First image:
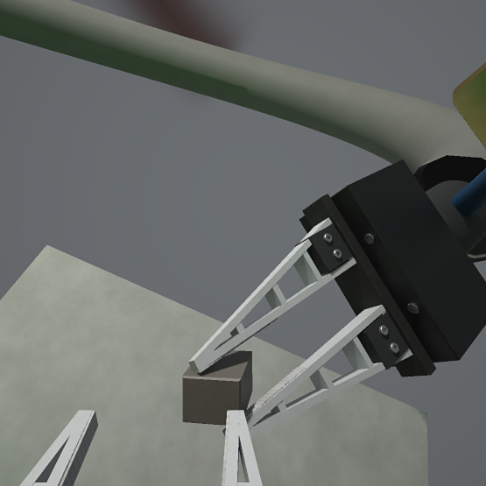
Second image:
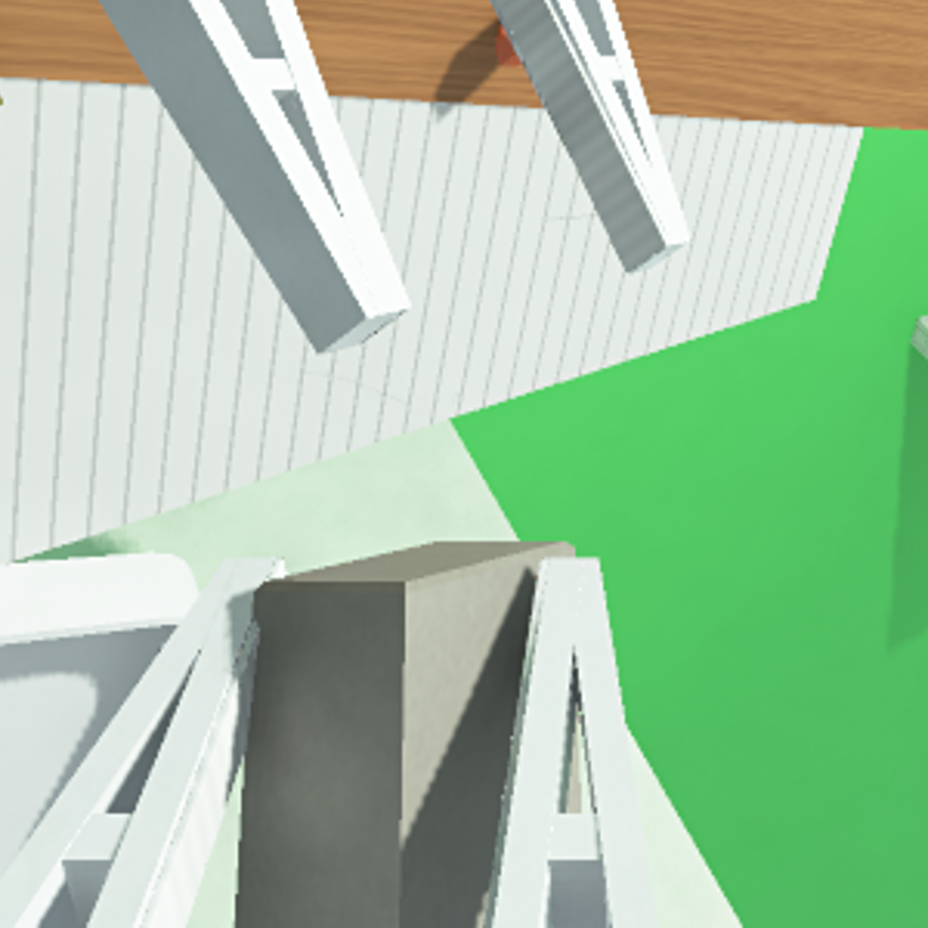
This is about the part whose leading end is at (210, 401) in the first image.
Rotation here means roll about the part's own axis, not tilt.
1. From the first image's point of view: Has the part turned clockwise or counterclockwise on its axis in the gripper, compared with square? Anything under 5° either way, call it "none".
clockwise
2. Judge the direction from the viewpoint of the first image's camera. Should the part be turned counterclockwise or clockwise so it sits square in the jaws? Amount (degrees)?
counterclockwise, 30°
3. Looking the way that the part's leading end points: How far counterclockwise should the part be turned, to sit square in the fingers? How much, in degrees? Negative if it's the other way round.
-30
